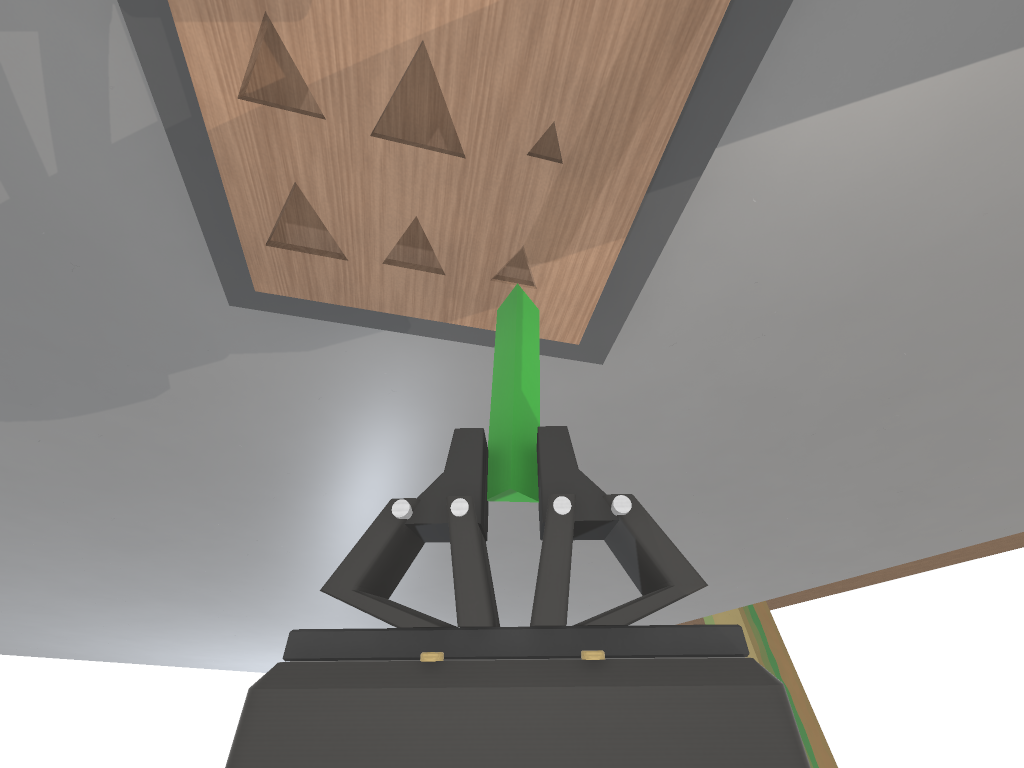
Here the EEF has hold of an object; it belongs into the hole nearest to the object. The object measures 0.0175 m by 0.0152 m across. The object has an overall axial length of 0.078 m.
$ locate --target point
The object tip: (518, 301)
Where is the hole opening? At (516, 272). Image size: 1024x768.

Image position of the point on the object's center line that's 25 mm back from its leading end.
(516, 352)
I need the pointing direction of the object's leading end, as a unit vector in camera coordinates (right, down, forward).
[0.03, -0.86, 0.51]
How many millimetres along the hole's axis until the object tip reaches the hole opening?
9.3 mm
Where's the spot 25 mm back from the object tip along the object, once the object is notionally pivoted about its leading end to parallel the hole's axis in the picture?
(519, 340)
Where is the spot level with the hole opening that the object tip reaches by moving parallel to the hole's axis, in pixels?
(517, 289)
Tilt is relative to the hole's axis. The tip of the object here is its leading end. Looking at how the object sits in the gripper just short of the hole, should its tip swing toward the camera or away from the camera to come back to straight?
Its tip should swing 14° away from the camera.
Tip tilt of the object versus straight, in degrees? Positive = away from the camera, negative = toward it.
-14°
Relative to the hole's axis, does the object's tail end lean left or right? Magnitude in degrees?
3 degrees left
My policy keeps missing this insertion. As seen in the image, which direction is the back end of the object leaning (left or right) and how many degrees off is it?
Left, 3 degrees
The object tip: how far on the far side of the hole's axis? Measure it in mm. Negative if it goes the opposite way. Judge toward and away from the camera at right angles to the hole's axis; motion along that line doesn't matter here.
7.8
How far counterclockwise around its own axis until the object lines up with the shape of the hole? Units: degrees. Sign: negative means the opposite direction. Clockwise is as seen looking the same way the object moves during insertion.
-14
